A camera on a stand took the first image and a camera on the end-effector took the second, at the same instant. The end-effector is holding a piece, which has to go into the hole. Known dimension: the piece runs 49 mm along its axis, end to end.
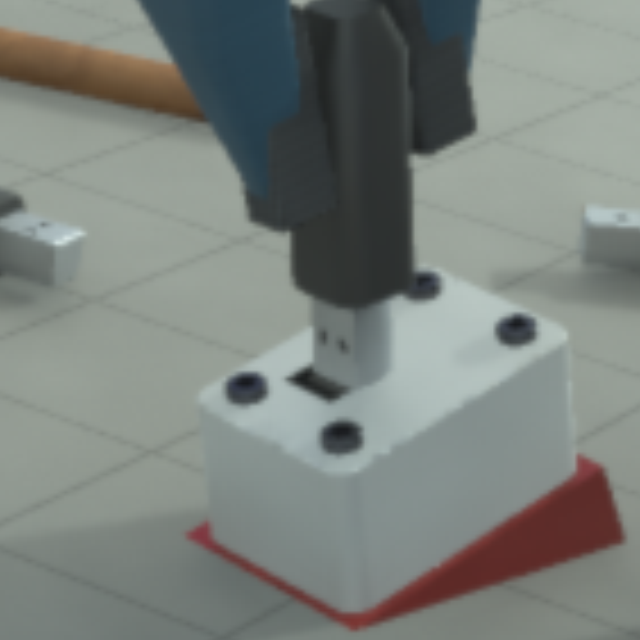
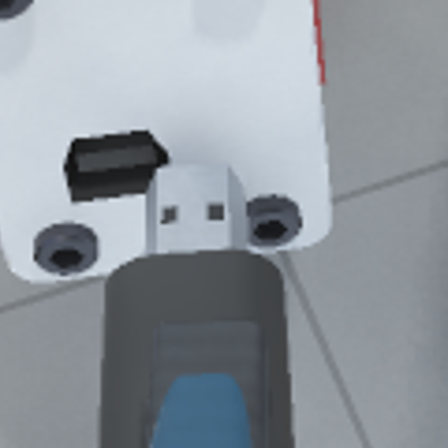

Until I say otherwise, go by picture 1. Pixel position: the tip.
(356, 373)

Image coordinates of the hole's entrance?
(329, 378)

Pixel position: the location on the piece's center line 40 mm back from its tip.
(346, 75)

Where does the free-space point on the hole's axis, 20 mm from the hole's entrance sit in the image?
(316, 241)

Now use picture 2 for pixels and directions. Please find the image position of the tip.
(195, 195)

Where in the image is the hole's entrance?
(116, 166)

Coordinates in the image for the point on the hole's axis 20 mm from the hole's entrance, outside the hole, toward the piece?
(129, 370)

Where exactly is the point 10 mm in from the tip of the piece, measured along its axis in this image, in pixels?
(196, 286)

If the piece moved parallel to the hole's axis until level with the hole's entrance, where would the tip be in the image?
(192, 162)

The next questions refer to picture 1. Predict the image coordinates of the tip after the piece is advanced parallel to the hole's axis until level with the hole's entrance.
(358, 397)

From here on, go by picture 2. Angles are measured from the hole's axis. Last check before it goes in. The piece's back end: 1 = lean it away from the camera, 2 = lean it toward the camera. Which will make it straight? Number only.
1

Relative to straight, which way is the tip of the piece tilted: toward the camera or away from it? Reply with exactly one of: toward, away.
away

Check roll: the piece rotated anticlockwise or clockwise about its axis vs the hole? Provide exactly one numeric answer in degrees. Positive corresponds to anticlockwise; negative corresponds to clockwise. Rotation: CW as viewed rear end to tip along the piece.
-1.9

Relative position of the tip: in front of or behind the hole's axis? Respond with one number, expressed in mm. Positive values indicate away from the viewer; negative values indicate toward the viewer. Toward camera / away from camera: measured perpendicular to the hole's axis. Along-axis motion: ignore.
0

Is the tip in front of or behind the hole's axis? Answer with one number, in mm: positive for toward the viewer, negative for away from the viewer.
0

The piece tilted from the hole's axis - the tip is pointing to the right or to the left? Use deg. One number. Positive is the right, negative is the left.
3.6

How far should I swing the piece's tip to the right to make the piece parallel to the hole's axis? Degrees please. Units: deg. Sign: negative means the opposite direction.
-3.6
